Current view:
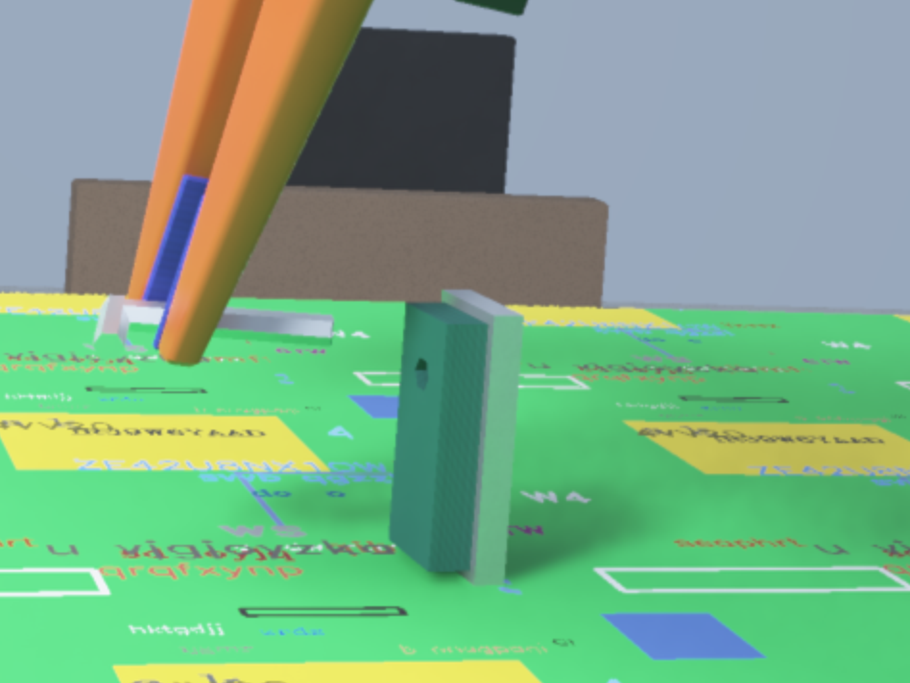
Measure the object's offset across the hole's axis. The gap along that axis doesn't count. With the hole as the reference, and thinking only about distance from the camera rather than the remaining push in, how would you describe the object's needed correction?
Further from the camera
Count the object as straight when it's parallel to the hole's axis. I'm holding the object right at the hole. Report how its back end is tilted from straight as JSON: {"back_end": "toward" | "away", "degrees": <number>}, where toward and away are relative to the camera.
{"back_end": "away", "degrees": 19.0}
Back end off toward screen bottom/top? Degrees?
Toward screen top, 4.3°
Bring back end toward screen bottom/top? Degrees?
Toward screen bottom, 4.3°
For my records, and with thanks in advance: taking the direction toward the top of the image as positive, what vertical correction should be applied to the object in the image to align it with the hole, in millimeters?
-8 mm
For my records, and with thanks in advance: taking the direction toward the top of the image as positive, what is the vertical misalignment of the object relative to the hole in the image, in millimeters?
+8 mm
